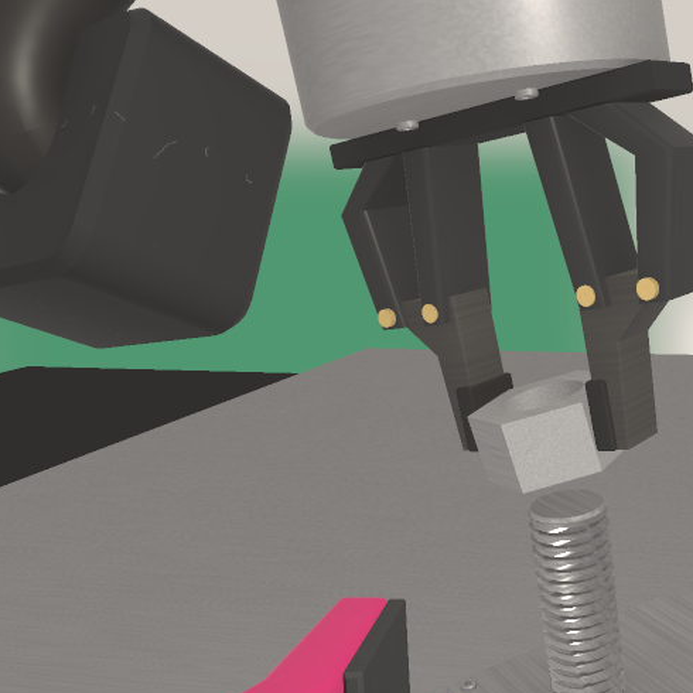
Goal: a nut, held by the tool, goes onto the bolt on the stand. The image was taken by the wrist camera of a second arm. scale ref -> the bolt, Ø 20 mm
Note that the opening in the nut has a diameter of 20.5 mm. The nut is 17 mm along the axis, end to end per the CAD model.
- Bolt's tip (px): [567, 503]
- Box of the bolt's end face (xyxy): [530, 489, 603, 518]
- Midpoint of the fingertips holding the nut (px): [557, 441]
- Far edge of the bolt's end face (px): [565, 490]
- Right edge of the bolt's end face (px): [603, 498]
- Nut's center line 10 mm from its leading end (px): [550, 422]
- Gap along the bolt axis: 0.0111 m
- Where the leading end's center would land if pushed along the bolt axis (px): [567, 503]
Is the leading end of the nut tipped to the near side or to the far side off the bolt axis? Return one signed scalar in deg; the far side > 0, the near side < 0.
-1
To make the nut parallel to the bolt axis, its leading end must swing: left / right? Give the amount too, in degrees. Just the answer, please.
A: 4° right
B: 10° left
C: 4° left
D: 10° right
B
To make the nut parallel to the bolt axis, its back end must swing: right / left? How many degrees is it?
10° right
